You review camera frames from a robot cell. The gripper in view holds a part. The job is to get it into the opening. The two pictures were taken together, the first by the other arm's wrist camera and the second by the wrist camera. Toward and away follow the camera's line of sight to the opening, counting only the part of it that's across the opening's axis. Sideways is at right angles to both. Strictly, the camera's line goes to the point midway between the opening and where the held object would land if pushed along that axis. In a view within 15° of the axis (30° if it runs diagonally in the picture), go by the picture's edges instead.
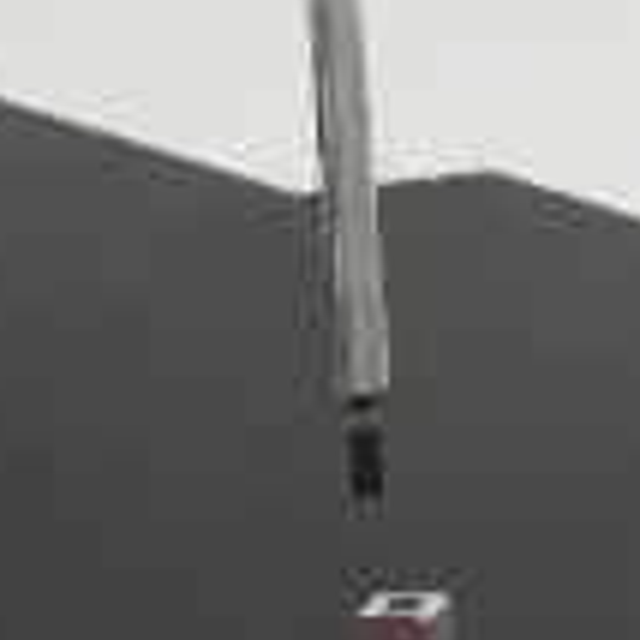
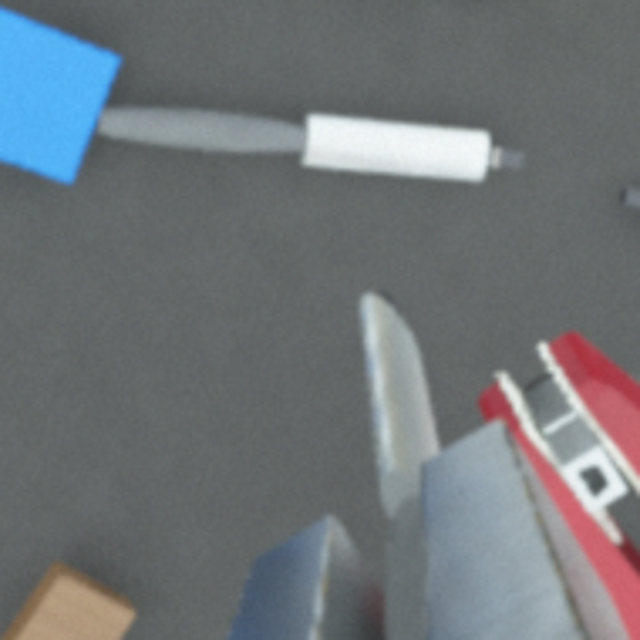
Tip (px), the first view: x=372, y=494
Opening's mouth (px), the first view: x=405, y=605
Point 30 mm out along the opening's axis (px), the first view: x=395, y=179
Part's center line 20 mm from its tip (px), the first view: x=353, y=258
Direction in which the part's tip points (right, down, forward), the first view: [0.06, 0.97, 0.21]
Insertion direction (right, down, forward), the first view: [0.01, 0.97, 0.22]
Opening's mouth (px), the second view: x=594, y=479
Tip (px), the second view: x=385, y=305
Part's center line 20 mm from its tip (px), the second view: x=396, y=375
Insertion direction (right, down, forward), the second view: [-0.14, -0.22, 0.96]
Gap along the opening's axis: 1.7 mm
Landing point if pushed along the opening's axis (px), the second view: x=383, y=300
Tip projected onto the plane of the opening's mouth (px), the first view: x=373, y=513
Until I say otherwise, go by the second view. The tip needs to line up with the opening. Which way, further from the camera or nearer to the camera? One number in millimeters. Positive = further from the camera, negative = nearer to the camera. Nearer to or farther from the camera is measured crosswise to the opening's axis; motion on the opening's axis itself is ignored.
+31.6
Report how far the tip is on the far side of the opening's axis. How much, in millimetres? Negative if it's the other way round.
-31.6
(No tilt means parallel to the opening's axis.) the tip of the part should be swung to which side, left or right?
left
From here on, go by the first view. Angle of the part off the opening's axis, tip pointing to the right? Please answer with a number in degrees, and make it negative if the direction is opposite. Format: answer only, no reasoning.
+3
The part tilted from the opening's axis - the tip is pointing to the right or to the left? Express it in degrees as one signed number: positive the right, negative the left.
+3
